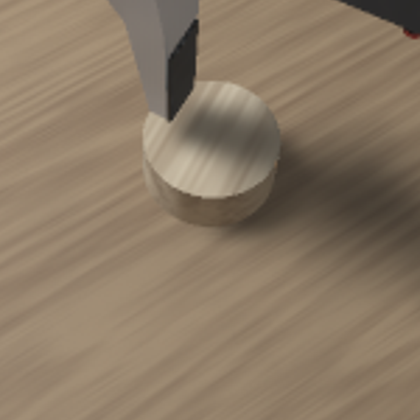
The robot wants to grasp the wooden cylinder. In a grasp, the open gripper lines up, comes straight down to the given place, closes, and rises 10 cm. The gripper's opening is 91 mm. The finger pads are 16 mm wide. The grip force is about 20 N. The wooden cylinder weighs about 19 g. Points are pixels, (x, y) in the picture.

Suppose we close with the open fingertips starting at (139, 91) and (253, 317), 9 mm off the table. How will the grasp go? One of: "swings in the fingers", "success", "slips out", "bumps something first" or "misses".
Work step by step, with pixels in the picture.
Way in: clear.
The fingers overlap it by 11 mm from their tips.
Width at the pads: 42 mm
Once gripped, the pads press on it about 15° from head-on.
Weight: about 19 g
Center of mass: (210, 153), 12 mm horizontally from the middle of where it's gripped
The pads can hold that.
Answer: success
